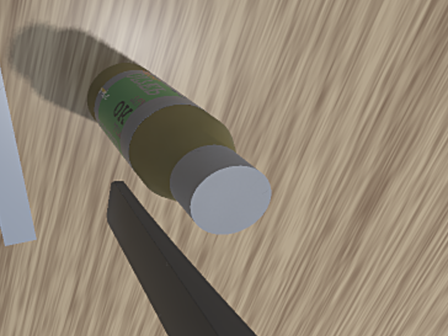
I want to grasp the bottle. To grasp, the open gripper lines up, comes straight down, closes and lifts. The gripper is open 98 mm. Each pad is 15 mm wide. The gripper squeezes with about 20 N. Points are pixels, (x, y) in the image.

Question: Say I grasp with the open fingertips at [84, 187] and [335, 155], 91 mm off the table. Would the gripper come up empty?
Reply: No.
